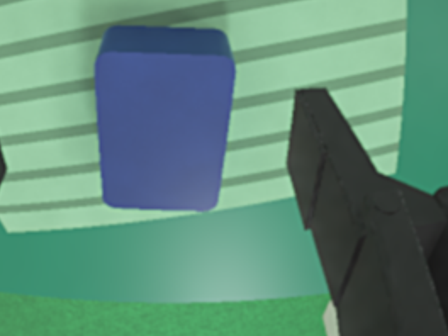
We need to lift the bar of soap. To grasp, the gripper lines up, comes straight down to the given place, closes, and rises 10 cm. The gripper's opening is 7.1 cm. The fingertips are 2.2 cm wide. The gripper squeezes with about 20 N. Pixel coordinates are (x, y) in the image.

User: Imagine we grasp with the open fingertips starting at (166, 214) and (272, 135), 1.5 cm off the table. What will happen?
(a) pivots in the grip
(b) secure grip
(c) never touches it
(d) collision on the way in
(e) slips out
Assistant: e
